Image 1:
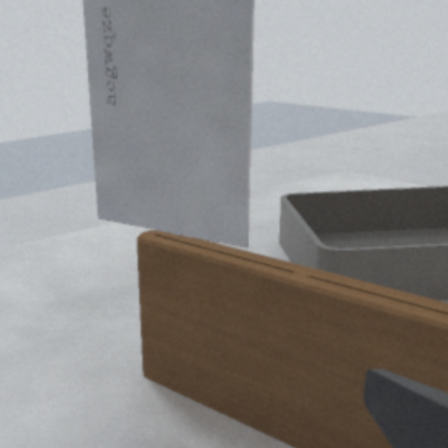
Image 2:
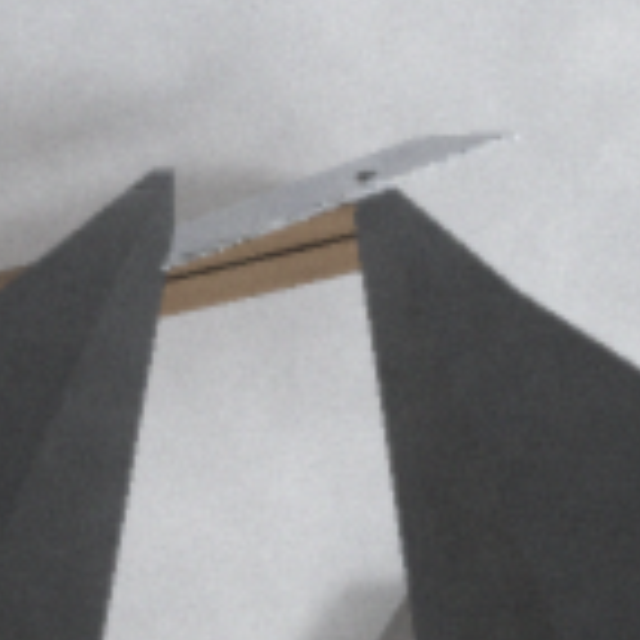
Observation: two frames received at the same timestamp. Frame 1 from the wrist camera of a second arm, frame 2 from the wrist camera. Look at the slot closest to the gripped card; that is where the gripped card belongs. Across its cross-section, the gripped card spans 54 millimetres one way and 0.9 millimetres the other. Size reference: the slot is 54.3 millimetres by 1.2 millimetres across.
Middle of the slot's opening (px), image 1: (218, 251)
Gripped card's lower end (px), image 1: (167, 232)
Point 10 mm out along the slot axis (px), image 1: (218, 217)
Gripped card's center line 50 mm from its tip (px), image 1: (162, 40)
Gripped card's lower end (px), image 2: (274, 192)
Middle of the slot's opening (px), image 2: (240, 262)
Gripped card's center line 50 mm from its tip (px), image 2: (277, 206)
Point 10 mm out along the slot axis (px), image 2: (239, 268)
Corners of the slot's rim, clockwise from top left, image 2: (102, 291), (377, 226), (378, 233), (104, 297)
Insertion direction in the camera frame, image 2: [0.00, -0.03, 1.00]
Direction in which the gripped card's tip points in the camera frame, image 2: [0.00, -0.03, 1.00]
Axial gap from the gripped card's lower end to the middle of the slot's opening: 6.7 mm
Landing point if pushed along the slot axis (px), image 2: (274, 190)
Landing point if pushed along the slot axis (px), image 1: (168, 254)
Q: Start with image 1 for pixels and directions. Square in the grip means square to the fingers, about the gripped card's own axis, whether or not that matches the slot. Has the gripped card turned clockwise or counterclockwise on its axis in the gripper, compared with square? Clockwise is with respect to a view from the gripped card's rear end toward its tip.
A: Counterclockwise
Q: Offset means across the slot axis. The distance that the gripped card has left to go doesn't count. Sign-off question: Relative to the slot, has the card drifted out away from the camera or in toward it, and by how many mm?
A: In toward the camera, 1.8 mm
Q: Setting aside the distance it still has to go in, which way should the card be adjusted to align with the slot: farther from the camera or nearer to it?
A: Farther
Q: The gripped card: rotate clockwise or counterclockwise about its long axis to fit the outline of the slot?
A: Clockwise
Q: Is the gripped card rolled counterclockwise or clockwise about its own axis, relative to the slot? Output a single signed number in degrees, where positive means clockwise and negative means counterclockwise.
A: -7
